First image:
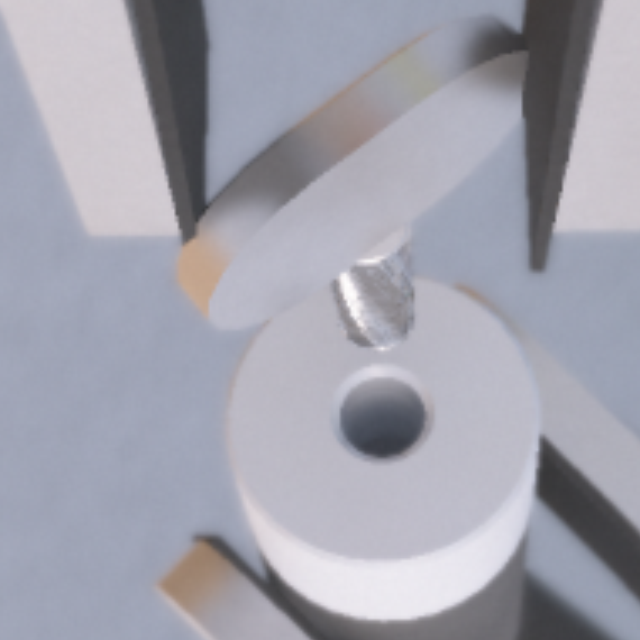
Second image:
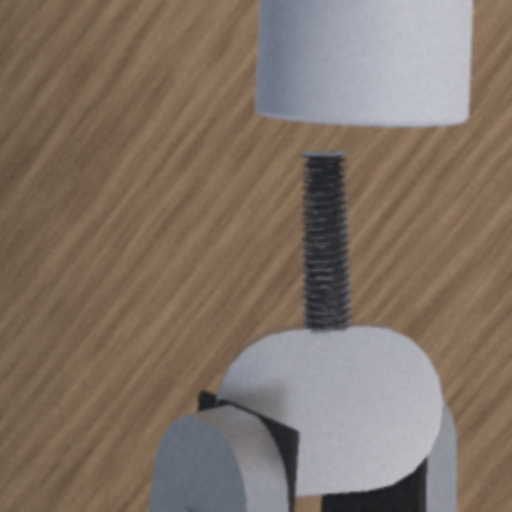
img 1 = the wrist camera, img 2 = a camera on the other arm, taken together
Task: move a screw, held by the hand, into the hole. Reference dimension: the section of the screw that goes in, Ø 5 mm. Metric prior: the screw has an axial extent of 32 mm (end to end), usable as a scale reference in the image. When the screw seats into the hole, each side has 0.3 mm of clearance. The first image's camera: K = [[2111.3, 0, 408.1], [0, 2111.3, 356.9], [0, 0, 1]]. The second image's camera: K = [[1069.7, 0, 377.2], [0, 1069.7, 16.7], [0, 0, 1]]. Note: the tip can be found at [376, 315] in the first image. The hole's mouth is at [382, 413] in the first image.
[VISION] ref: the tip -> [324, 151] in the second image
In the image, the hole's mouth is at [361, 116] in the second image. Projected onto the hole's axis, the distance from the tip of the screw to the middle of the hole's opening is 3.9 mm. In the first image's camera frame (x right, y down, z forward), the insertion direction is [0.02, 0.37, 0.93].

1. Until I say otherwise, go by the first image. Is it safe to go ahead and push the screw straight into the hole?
Not yet. Swing the screw's back end 5° away from the camera, pivoting on its tip. Move the screw 5 mm towards the camera. Then guide it straight in.
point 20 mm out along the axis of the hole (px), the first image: [369, 289]
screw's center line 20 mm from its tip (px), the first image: [363, 204]
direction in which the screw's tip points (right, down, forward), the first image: [0.02, 0.28, 0.96]
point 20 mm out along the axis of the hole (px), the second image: [352, 326]
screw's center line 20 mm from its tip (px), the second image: [327, 357]
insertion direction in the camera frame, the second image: [0.04, -1.00, 0.02]
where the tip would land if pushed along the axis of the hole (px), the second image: [325, 112]
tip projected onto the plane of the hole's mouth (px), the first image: [378, 338]
